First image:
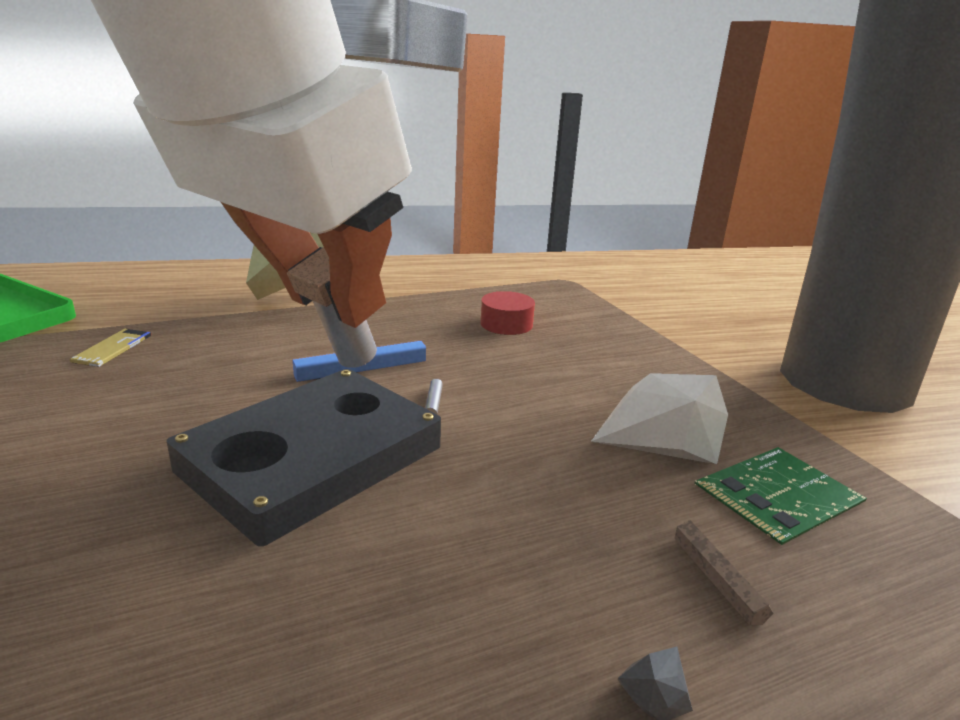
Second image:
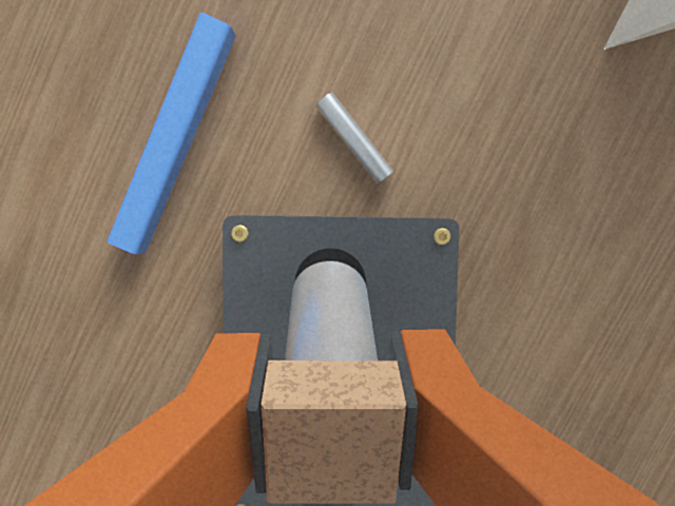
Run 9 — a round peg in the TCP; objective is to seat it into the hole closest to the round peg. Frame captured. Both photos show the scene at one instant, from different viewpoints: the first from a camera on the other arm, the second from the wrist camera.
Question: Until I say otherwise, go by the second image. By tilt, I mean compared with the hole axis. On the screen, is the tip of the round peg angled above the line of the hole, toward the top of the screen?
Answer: Yes
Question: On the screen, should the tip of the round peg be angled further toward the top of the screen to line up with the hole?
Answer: No
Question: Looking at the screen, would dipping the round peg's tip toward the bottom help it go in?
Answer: Yes
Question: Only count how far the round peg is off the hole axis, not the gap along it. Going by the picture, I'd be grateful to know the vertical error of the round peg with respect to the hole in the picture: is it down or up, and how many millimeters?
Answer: Up, 2 mm
